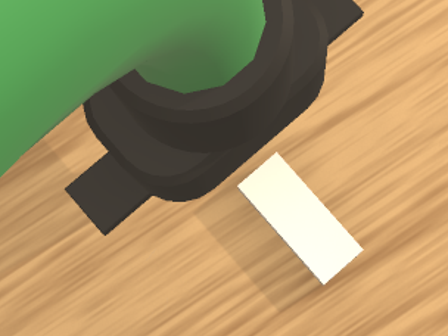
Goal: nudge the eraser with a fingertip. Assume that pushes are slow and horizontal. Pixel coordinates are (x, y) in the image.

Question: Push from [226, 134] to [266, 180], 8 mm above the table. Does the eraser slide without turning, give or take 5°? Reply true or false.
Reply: true
